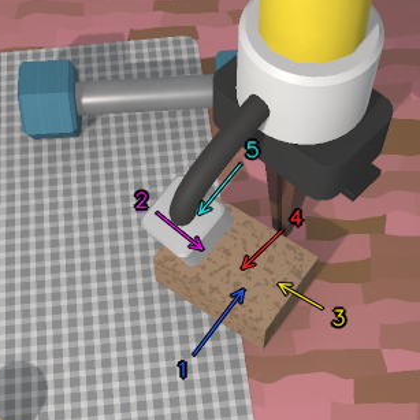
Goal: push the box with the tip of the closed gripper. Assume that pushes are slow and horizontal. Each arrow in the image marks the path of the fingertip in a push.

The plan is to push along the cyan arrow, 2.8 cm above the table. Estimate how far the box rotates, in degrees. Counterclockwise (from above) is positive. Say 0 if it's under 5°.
16
